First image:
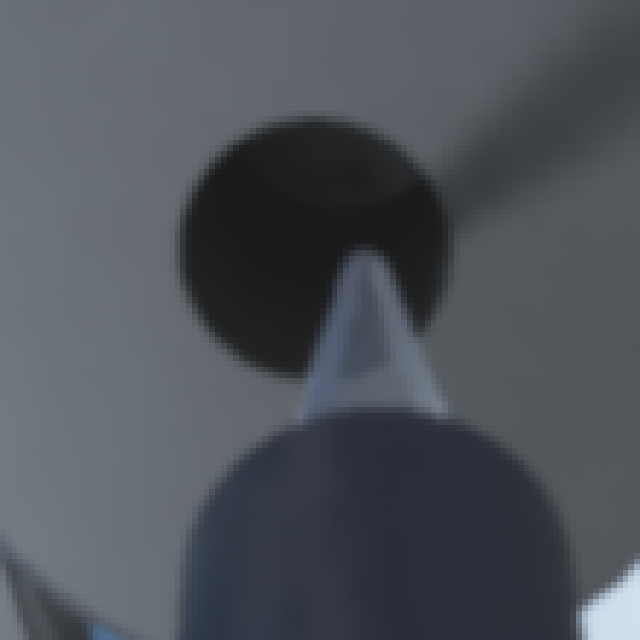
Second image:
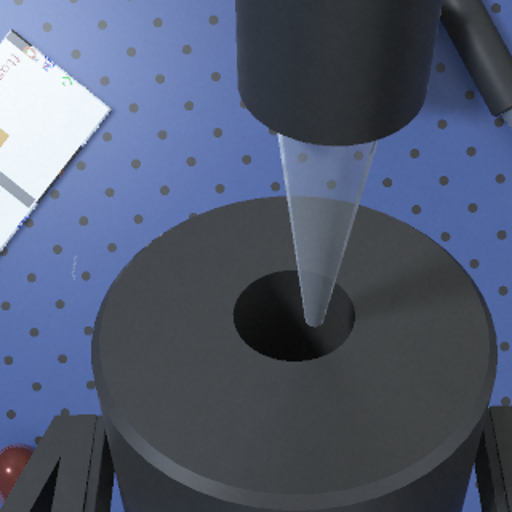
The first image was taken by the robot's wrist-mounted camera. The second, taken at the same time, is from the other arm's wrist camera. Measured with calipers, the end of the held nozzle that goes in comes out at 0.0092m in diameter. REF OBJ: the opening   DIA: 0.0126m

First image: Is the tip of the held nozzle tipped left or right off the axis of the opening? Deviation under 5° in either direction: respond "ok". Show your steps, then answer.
Tip at (365, 272)
30 mm back along its center line: (377, 575)
If it were straight, that would be at (341, 506)
The difference has a component of 44.7 px right
At about 27.36 px/mm, that's 44.7 / 27.36 = 1.6 mm
Its back end leans asin(1.6 / 30) = 3° that way, so its tip points left
=> ok
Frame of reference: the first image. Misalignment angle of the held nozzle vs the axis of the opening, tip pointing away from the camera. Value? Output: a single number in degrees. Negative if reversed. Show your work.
If it were straight, the held nozzle would be seen about 17° from end-on
It's seen about 22° from end-on
Its back end leans 22 - 17 = 5° away from the camera, so its tip points towards the camera
=> -5
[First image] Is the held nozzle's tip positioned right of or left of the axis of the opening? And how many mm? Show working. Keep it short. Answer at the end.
Tip at (365, 272), opening at (314, 251)
Gap along the axis ≈ 0.6 mm
Pushed straight in, it lands at (366, 268)
Its miss has a component of 53.0 px right
Scale that way ≈ 22.02 px/mm
Offset = 53.0 / 22.02 = 2.4 mm
=> right, 2.4 mm
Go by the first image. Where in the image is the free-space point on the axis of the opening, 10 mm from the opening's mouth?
(304, 316)
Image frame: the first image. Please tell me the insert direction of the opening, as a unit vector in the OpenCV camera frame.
[0.02, -0.23, 0.97]
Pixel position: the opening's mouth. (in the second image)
(294, 313)
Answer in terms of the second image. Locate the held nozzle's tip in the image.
(314, 319)
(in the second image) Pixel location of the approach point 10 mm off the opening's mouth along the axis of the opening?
(294, 243)
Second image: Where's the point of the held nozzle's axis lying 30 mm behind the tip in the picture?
(331, 90)
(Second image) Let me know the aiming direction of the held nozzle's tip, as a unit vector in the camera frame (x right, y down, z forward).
[-0.02, 0.66, 0.75]
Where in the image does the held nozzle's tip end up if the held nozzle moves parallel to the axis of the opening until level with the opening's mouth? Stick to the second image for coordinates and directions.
(314, 323)
